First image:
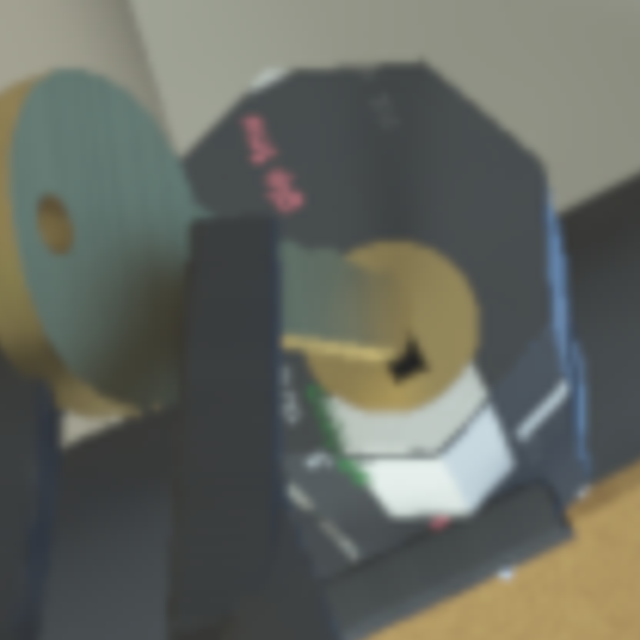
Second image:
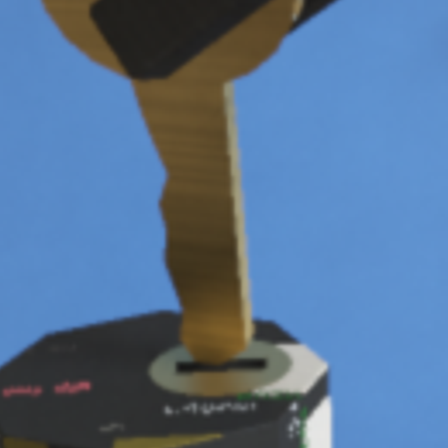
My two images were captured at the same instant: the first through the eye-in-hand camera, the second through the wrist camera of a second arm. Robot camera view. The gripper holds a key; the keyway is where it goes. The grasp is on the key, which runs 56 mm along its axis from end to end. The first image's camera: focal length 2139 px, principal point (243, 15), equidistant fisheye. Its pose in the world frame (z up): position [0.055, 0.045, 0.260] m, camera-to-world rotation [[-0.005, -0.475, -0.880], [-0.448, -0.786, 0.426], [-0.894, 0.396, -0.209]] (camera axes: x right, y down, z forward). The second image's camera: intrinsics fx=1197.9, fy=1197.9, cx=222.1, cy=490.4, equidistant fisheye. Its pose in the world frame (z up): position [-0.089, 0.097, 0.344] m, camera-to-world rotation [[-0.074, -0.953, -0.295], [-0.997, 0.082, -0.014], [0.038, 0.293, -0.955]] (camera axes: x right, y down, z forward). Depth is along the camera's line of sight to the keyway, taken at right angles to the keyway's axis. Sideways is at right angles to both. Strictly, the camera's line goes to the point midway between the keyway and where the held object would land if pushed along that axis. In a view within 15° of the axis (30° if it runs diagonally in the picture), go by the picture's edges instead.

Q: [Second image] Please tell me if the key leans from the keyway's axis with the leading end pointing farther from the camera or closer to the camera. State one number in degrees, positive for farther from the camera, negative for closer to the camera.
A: 21
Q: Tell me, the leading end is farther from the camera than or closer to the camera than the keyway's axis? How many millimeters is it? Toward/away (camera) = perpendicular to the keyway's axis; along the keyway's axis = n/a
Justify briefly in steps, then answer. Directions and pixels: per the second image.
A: The second image: leading end at (210, 355), keyway at (221, 365)
The first image: leading end at (397, 307), keyway at (390, 327)
Let g be the gap along the axis, d the offset away from the second image's camera, and s the offset to the right in the second image
s ≈ -1.0 mm
In the second image it looks 1.2 mm out along the axis: 0.92 g + 0.39 d = 1.2
In the first image it looks 1.3 mm across the axis (right is positive): 1.0 d + 0.02 s = 1.3
Solving: g = 0.7 mm, d = 1.3 mm
Answer: 1.3 mm farther
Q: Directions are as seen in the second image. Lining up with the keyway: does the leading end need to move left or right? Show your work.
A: Leading end at (210, 355), keyway at (221, 365)
Gap along the axis ≈ 0.7 mm
Pushed straight in, it lands at (211, 361)
Its miss has a component of 9.6 px left
Scale that way ≈ 9.56 px/mm
Offset = 9.6 / 9.56 = 1.0 mm
Answer: right
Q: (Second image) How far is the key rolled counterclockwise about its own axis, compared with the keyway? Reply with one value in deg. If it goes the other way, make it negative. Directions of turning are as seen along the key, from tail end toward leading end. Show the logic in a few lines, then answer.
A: Across its leading end, its midline runs from (198, 353) to (222, 357)
Matched to the keyway, that would run from (197, 356) to (223, 354)
So it's rolled about 17° clockwise
Answer: -17
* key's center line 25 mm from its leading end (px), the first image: (247, 276)
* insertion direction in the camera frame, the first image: [0.19, 0.38, 0.90]
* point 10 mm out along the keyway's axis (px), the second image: (214, 275)
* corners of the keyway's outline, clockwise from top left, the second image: (176, 362), (266, 357), (266, 369), (174, 374)
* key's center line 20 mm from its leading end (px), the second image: (193, 202)
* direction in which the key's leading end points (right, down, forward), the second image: [0.07, 0.64, 0.77]
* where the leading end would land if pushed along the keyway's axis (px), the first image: (398, 309)
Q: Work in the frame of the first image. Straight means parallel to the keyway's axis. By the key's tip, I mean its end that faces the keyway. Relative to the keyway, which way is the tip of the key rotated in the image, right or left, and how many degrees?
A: Right, 21 degrees
